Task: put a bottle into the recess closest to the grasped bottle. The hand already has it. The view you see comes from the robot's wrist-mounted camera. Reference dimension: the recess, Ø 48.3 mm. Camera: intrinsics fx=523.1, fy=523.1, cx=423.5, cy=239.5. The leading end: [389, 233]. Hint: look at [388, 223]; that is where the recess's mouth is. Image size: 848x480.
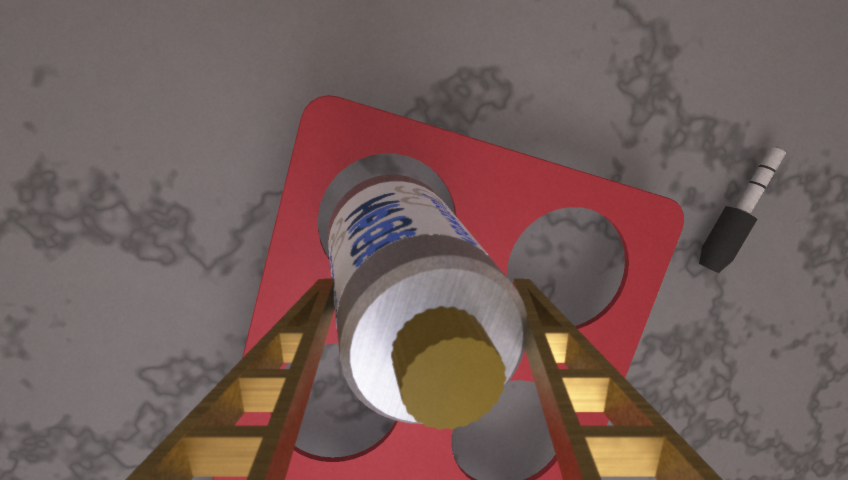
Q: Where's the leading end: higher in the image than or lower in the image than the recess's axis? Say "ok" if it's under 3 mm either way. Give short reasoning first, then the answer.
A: Leading end at [389, 233], recess at [388, 223]
Gap along the axis ≈ 8.7 mm
Pushed straight in, it lands at [387, 227]
Its miss has a component of 3.9 px down in the image
Scale that way ≈ 2.83 px/mm
Offset = 3.9 / 2.83 = 1.4 mm
=> ok
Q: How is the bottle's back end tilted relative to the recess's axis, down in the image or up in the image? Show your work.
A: Leading end at [389, 233]
50 mm back along its center line: [419, 302]
If it were straight, that would be at [408, 276]
The difference has a component of 27.3 px down in the image
At about 3.96 px/mm, that's 27.3 / 3.96 = 6.9 mm
Its back end leans asin(6.9 / 50) = 8° that way, so its leading end points up in the image
=> down
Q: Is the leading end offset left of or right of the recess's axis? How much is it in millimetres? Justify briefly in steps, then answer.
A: Leading end at [389, 233], recess at [388, 223]
Gap along the axis ≈ 8.7 mm
Pushed straight in, it lands at [387, 227]
Its miss has a component of 1.3 px left
Scale that way ≈ 2.88 px/mm
Offset = 1.3 / 2.88 = 0.5 mm
=> left, 0.5 mm
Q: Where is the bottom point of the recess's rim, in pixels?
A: [389, 290]
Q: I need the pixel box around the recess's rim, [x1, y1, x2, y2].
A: [318, 154, 456, 289]
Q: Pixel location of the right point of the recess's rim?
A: [456, 221]
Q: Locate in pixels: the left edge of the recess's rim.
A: [317, 225]
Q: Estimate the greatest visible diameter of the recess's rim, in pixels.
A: 139 px
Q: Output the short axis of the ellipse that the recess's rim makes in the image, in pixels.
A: 135 px
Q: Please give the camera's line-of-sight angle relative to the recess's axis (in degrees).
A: 12°
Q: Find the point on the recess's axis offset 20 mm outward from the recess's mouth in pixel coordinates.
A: [394, 236]
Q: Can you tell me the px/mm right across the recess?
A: 2.9
